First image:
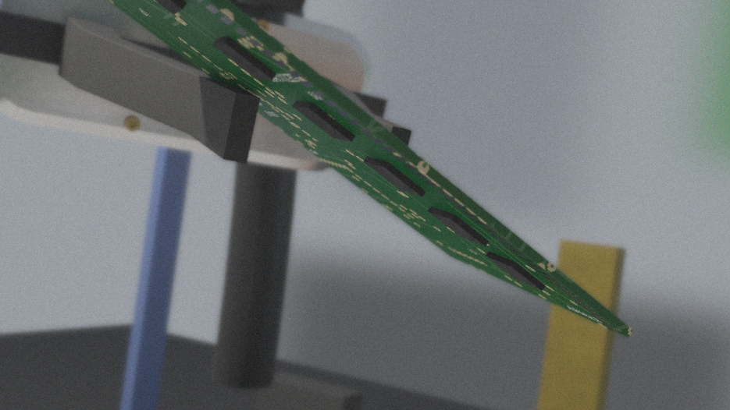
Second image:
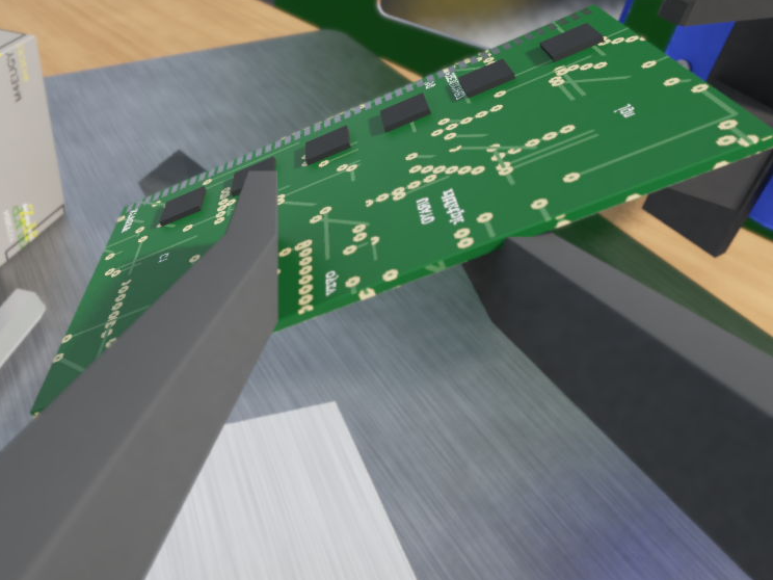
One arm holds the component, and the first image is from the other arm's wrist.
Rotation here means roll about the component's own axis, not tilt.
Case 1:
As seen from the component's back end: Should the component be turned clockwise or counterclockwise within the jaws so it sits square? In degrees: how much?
Clockwise, 25 degrees
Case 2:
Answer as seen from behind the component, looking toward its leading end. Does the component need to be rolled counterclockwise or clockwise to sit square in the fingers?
Clockwise
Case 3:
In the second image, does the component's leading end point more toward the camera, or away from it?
Away
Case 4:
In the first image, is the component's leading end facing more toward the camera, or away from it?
Toward
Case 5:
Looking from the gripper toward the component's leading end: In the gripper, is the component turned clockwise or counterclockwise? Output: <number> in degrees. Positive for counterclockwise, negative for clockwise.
25
